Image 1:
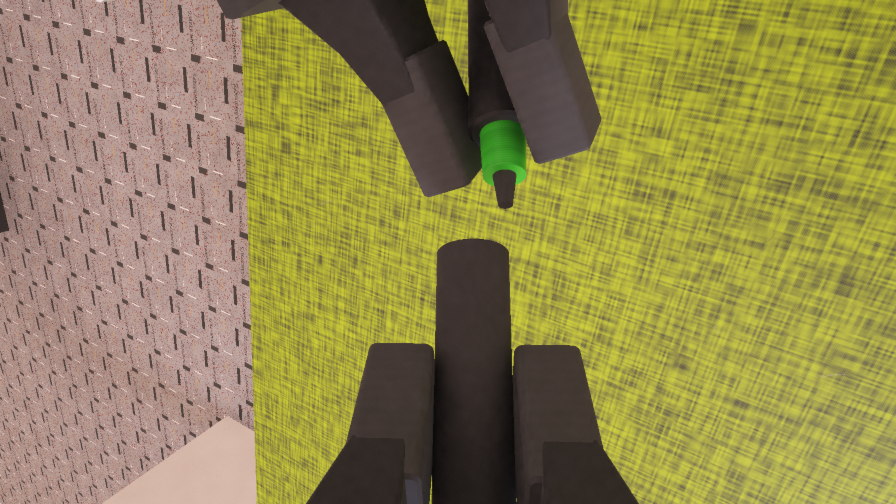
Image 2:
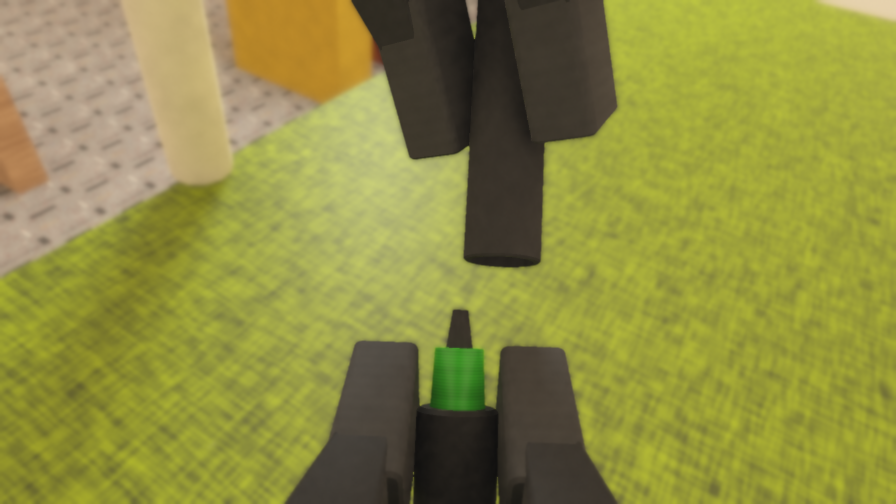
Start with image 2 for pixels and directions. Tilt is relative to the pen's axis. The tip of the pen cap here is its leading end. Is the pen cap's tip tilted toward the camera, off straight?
Yes.

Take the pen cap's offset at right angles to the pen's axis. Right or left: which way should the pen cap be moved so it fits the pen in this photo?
left

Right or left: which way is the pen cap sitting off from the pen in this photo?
right
